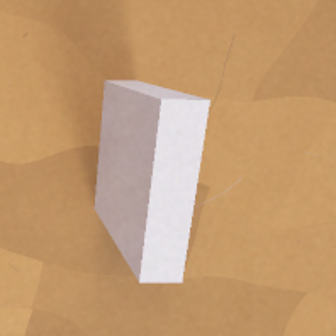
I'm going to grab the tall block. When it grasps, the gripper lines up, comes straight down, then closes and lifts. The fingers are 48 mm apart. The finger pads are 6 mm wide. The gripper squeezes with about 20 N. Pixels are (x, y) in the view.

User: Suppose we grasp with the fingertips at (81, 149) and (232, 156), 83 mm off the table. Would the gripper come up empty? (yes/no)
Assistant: no
